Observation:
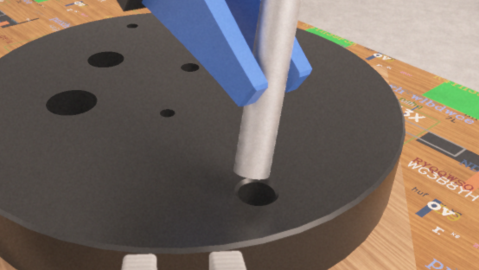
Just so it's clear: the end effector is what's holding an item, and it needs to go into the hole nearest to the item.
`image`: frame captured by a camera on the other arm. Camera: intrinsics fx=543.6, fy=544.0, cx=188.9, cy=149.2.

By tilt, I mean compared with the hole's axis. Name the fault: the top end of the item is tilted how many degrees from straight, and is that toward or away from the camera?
19 degrees away from the camera
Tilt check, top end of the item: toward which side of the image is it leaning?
Right
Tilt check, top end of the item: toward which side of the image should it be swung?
Left
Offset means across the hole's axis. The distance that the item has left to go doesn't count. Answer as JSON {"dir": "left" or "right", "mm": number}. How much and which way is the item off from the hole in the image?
{"dir": "left", "mm": 2.8}
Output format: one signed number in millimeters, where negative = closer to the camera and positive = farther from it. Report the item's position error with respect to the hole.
-1.5
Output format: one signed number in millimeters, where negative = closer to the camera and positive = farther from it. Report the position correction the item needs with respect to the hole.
1.5
